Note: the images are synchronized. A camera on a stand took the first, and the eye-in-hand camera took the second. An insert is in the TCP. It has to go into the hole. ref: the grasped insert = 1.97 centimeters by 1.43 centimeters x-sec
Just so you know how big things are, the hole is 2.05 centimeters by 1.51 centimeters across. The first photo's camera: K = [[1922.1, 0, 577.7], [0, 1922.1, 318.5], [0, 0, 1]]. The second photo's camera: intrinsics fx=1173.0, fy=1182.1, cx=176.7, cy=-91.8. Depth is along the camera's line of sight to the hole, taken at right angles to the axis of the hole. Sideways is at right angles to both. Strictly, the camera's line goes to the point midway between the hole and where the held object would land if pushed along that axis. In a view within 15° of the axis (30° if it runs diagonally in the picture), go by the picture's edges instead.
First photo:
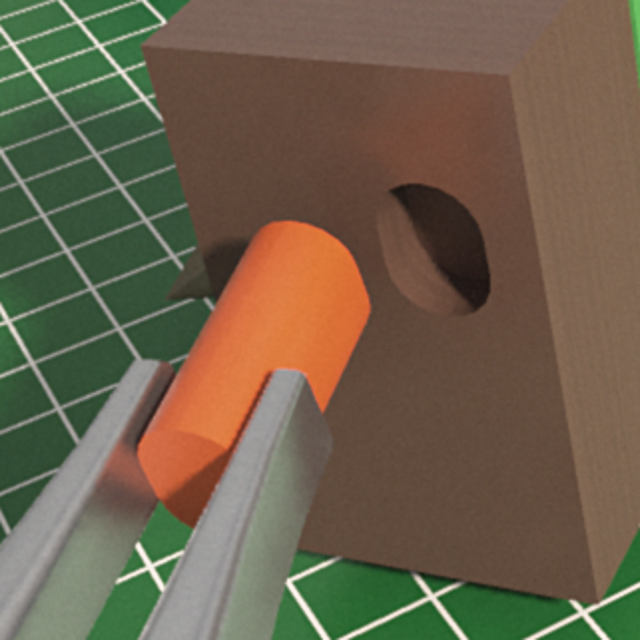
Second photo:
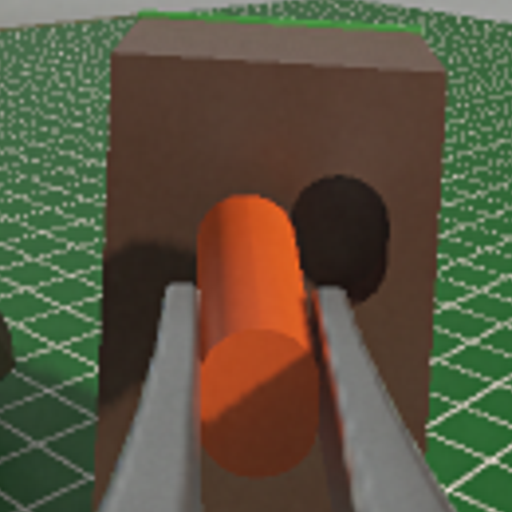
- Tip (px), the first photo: [311, 278]
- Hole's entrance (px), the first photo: [433, 251]
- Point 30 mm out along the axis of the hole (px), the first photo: [324, 395]
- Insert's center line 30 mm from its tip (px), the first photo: [220, 455]
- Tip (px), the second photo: [244, 258]
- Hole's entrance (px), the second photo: [338, 241]
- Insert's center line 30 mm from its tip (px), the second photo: [256, 380]
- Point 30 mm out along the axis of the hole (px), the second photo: [349, 321]
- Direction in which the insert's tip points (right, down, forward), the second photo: [0.01, -0.20, 0.98]
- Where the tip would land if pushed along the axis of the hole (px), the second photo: [246, 240]
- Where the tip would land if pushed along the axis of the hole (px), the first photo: [338, 245]
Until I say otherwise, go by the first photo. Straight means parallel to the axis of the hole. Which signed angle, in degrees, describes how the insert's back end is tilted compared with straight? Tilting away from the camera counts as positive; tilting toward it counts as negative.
+3.2°
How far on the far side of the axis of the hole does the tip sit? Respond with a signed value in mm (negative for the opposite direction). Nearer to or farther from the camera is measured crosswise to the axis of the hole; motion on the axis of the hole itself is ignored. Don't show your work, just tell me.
+9.8
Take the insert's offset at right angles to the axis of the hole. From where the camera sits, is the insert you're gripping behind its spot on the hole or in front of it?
Behind
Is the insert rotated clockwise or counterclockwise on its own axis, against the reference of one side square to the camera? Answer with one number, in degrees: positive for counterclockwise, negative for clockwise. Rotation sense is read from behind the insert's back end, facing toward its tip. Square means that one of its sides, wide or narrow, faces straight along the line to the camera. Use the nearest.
+35.5
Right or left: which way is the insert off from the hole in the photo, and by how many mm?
Left, 10.0 mm
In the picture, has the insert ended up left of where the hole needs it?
Yes
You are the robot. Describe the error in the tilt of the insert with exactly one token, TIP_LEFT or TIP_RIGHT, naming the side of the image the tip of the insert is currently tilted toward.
TIP_LEFT
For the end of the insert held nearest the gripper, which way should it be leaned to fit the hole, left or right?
left
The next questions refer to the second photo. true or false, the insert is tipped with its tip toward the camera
true
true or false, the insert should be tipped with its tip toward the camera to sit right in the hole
false
